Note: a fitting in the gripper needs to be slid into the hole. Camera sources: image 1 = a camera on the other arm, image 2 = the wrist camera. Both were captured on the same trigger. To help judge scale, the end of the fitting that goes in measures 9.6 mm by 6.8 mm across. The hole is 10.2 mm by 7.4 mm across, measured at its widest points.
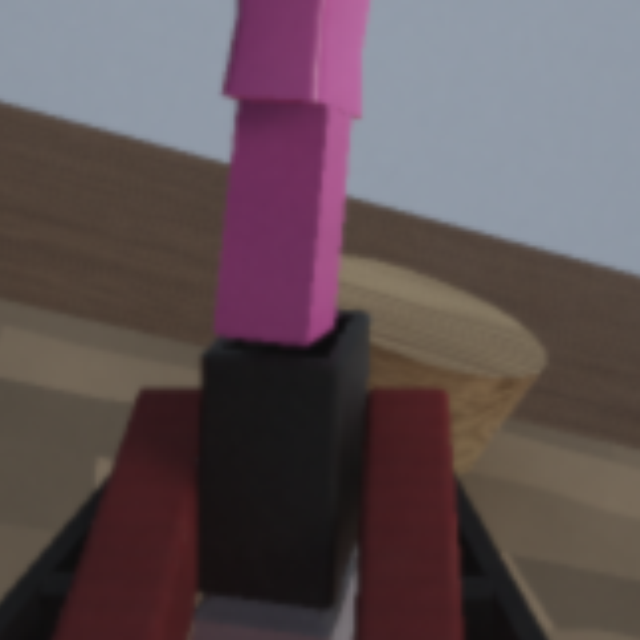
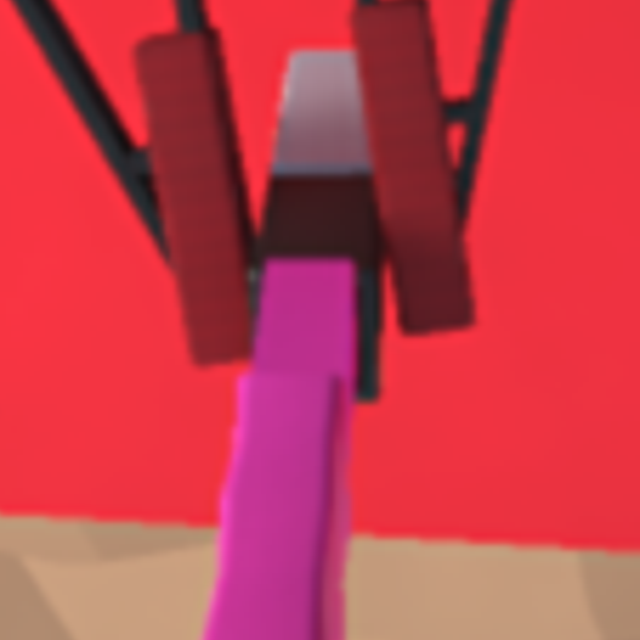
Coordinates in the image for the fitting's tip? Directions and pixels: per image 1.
(276, 332)
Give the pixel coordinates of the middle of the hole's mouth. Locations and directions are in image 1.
(291, 330)
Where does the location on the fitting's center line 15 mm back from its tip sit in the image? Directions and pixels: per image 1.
(295, 127)
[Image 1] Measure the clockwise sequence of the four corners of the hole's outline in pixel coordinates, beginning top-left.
(262, 306), (350, 314), (324, 357), (225, 347)
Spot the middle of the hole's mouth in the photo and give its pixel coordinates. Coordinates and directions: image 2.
(315, 340)
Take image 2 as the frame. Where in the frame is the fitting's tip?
(313, 303)
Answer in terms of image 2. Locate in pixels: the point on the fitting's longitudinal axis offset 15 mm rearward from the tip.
(299, 443)
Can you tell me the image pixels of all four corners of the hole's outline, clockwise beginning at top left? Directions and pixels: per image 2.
(267, 288), (358, 288), (362, 391), (274, 391)
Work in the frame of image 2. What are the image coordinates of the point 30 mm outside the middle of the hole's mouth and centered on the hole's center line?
(287, 594)
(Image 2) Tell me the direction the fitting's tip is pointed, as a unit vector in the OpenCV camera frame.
[0.04, -0.63, 0.77]
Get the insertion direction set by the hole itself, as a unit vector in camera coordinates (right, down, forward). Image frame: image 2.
[0.03, -0.47, 0.88]
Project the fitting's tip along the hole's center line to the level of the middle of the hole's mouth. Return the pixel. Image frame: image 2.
(314, 294)
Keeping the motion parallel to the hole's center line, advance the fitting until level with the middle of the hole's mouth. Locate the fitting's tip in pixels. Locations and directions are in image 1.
(275, 349)
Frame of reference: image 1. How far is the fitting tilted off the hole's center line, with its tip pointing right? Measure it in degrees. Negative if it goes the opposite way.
-3.4
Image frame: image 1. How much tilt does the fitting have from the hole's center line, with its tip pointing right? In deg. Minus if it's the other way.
-3.4
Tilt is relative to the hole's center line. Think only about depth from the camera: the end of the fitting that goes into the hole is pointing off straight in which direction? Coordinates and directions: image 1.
Toward the camera
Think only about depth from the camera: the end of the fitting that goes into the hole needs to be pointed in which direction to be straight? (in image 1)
Away from the camera
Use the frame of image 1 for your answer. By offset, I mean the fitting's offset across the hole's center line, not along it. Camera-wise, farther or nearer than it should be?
Nearer
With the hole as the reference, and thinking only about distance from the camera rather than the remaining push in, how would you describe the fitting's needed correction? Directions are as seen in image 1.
Further from the camera
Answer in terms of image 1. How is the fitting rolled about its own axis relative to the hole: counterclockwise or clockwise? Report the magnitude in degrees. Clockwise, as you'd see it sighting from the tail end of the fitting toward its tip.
0.0°
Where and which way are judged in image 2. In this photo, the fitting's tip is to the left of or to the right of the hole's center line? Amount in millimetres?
Left, 1 mm
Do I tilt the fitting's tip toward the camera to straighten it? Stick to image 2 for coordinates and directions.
No.
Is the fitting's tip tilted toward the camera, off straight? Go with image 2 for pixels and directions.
Yes.
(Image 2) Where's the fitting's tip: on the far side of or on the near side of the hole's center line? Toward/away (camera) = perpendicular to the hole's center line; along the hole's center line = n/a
Near side
